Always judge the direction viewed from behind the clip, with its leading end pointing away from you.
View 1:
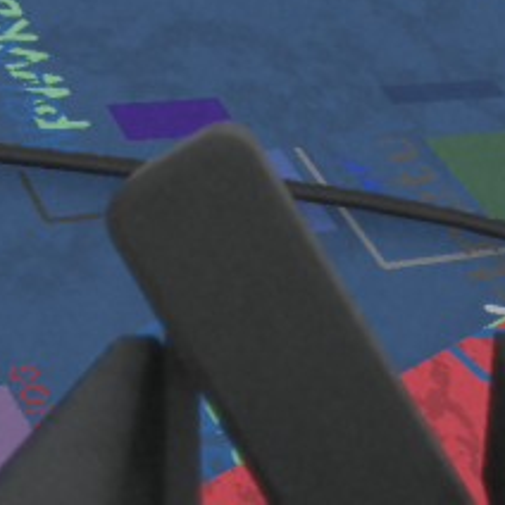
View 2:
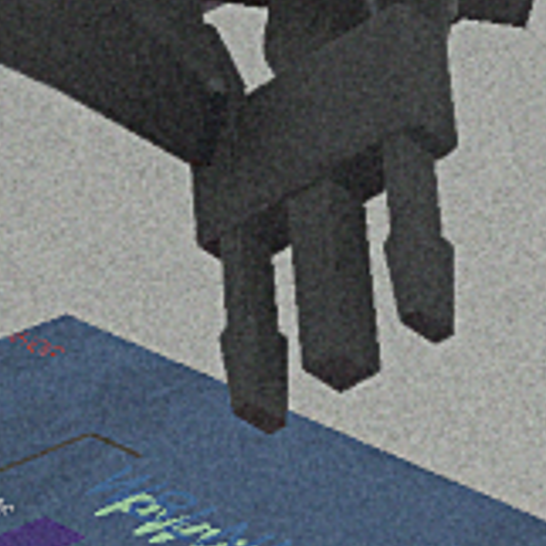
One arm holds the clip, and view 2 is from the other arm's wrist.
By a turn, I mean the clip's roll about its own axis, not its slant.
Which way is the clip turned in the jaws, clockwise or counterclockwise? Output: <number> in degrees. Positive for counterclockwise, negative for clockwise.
31.2
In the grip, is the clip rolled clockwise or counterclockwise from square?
Counterclockwise
